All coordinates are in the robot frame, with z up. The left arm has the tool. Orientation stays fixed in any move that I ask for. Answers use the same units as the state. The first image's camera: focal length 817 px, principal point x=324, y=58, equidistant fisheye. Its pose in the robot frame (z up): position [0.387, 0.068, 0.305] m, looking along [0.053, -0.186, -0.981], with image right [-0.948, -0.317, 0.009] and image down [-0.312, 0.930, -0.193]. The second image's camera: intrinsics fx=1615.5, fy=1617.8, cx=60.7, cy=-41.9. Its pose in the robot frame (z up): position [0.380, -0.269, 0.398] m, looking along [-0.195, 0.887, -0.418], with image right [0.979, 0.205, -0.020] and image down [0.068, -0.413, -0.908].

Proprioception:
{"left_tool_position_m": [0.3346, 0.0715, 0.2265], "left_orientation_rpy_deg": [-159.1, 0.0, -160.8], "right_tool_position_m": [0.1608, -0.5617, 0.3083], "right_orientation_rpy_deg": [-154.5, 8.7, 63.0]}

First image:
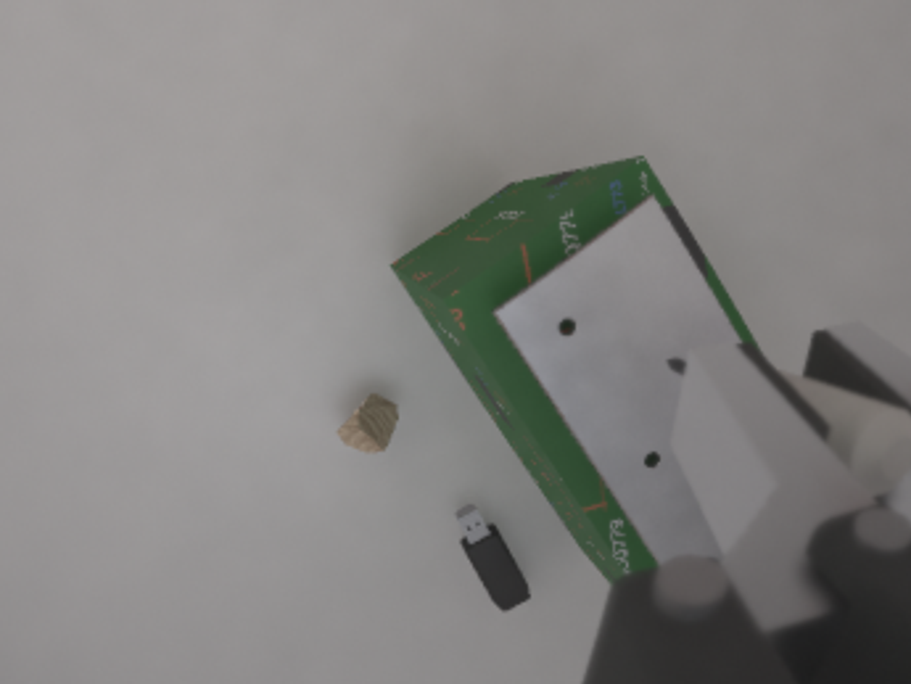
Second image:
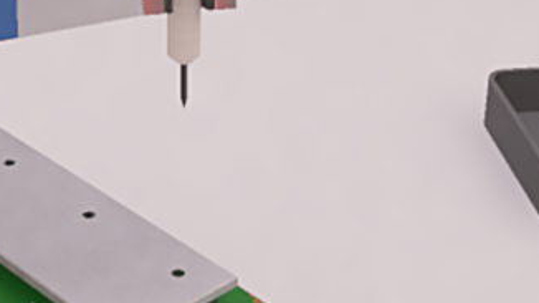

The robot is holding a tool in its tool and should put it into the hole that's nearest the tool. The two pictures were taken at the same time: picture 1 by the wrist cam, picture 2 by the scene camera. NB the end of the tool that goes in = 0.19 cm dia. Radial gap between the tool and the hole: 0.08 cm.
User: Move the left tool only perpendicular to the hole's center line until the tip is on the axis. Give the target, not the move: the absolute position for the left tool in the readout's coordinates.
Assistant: [0.3335, 0.0725, 0.2265]
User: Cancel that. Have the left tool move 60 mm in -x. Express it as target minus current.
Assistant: [-0.0600, 0.0000, 0.0000]
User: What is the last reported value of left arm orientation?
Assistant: [-159.1, 0.0, -160.8]
